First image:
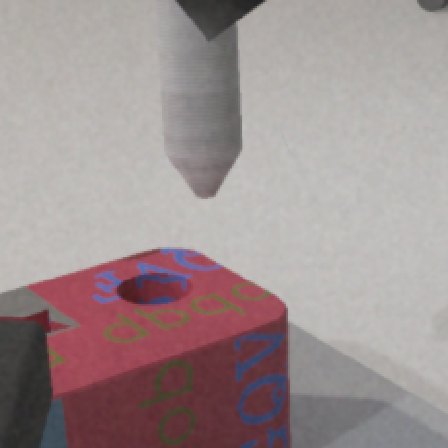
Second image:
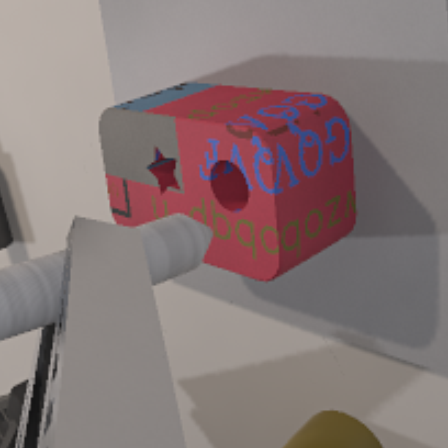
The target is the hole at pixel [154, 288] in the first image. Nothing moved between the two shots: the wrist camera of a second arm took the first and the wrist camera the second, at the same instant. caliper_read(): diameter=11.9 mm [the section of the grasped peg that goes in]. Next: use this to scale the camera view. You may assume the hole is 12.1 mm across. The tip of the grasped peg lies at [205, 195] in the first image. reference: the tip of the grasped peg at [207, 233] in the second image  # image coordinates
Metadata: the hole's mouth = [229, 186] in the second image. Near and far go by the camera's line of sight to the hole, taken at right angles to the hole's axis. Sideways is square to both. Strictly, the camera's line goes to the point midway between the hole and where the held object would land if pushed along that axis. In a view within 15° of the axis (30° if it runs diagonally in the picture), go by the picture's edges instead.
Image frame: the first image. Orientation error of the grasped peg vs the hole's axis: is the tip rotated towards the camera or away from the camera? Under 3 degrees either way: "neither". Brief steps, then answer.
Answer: If it were straight, the grasped peg would be seen about 69° from end-on
It's seen about 76° from end-on
Its rear end leans 76 - 69 = 7° away from the camera, so its tip points towards the camera
Answer: towards
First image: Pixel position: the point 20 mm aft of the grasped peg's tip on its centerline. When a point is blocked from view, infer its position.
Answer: [198, 62]
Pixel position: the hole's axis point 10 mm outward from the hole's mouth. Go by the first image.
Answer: [150, 229]
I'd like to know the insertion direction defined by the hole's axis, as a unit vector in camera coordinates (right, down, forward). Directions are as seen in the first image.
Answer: [0.02, 0.86, 0.51]
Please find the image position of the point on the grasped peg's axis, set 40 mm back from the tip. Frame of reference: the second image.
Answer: [48, 289]
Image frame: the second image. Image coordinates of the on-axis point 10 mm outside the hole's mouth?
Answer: [196, 201]
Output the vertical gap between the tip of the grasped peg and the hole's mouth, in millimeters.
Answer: 14.6 mm
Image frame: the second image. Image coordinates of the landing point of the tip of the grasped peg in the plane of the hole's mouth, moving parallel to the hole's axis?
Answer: [256, 208]
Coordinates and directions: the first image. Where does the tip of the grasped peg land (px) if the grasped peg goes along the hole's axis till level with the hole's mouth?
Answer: [210, 283]
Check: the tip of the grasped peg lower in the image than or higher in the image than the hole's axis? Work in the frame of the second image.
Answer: lower
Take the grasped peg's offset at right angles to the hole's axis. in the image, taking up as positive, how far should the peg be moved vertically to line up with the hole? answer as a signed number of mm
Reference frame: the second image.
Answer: +7.1 mm
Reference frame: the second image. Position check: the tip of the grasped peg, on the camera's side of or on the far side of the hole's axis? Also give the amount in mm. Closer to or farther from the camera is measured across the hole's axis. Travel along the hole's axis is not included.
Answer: camera's side, 5.3 mm
